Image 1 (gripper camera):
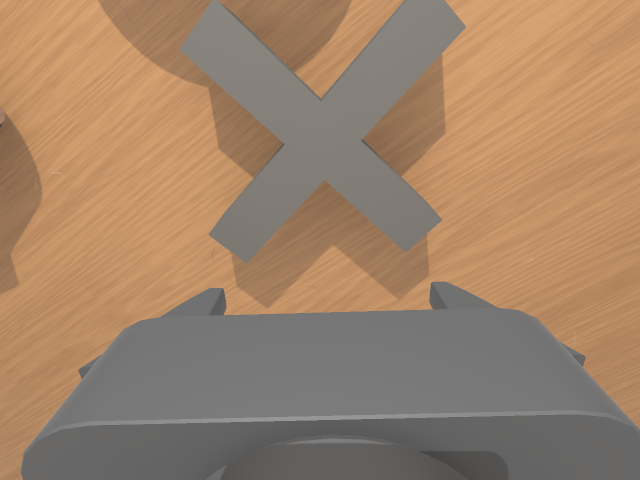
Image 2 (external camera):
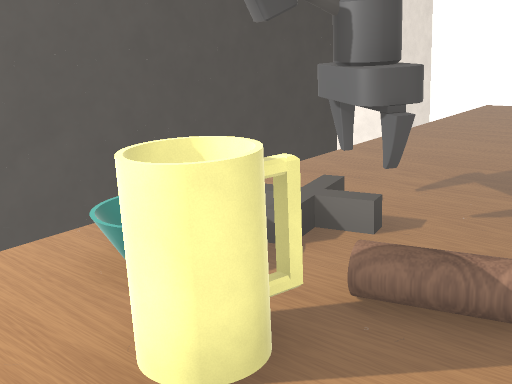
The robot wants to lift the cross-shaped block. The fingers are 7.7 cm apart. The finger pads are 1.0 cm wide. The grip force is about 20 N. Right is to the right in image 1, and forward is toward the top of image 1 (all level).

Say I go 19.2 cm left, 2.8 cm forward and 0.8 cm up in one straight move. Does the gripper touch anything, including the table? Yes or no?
No
